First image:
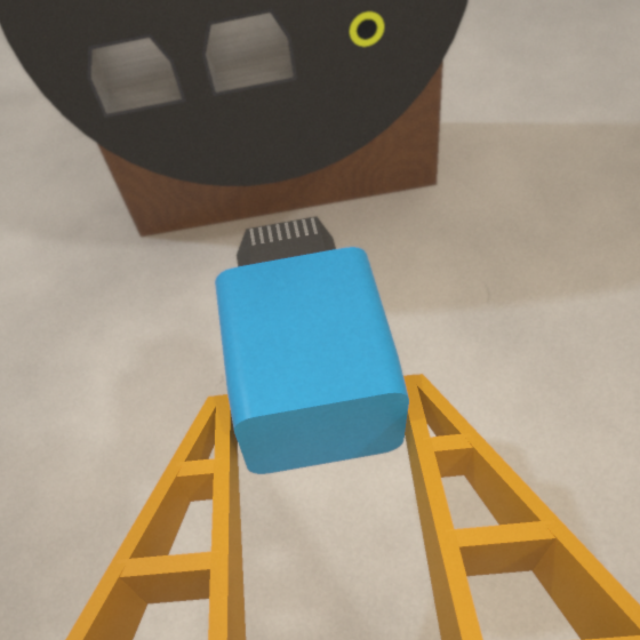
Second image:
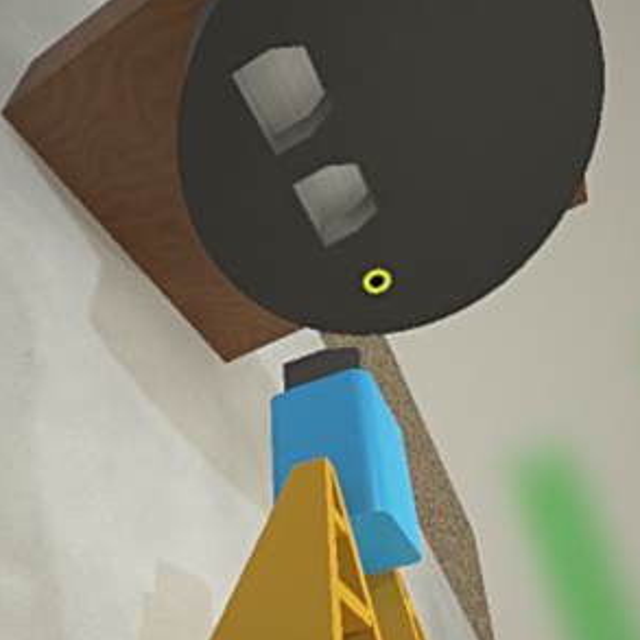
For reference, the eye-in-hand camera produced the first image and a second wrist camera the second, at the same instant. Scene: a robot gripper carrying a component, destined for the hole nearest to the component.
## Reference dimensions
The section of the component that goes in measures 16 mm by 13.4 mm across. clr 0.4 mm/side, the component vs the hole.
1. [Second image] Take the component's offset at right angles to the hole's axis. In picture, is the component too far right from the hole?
No

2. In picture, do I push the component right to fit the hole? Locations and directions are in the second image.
Yes

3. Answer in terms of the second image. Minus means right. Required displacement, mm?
-5 mm

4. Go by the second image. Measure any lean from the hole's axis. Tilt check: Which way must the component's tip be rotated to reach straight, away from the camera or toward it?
The tip must be rotated 4° away from the camera.

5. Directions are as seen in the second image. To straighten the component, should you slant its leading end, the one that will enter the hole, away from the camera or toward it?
away

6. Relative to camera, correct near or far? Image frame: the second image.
Near

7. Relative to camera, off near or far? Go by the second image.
Far

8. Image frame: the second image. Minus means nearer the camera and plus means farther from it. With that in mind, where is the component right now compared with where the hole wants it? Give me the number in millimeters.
+5 mm

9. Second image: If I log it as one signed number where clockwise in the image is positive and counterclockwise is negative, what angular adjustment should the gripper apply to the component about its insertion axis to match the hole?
-3°

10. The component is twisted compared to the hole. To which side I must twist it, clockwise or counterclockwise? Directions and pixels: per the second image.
Counterclockwise
